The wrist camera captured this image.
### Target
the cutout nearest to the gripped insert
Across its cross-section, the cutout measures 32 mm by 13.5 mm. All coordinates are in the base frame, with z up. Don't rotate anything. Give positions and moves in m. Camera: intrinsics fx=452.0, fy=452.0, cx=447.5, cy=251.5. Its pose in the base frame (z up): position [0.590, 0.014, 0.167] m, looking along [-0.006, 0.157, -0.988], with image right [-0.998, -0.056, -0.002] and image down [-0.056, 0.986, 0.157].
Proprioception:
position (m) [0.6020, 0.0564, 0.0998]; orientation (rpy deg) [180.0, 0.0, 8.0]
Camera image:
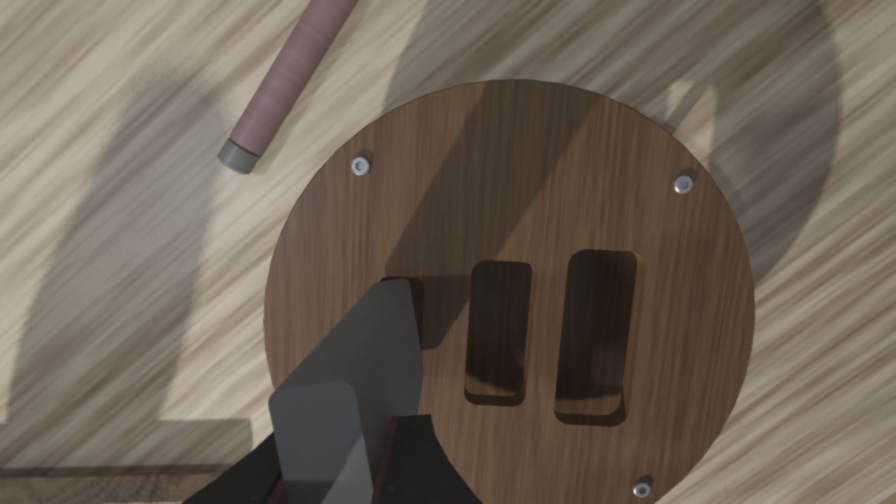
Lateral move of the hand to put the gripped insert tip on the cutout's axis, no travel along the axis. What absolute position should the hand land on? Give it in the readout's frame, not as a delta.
[0.6020, 0.0575, 0.0998]
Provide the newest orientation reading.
[180.0, 0.0, 8.0]
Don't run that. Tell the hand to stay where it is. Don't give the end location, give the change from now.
[0.0000, 0.0000, 0.0000]
